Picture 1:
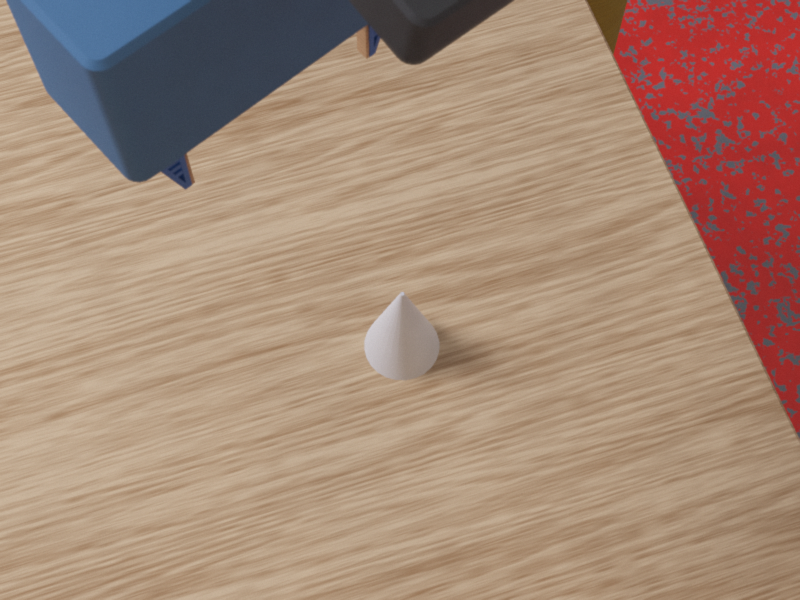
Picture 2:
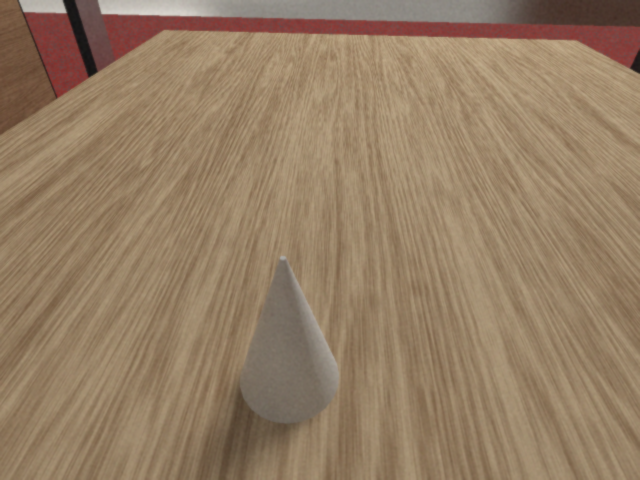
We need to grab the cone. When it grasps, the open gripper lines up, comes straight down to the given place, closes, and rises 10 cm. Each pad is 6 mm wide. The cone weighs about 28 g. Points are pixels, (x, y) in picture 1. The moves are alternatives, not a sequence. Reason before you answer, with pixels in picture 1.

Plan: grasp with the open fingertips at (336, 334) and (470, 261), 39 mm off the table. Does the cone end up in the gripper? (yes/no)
Way in: clear.
The fingers overlap it by 11 mm from their tips.
They only catch its edge, so the first finger pushes it aside.
Answer: no

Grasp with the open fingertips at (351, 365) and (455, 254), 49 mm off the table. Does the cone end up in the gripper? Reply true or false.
Way in: clear.
The fingers overlap it by 17 mm from their tips.
Width at the pads: 11 mm
Once gripped, the pads press on it about 15° from head-on.
Weight: about 28 g
Center of mass: (402, 332), 1 mm horizontally from the middle of where it's gripped
The pads can hold that.
Answer: true

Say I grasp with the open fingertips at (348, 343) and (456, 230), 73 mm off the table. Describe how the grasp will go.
Way in: clear.
Between the pads: nothing. They close 7 mm short of it.
Answer: The fingers miss it, and close on air.
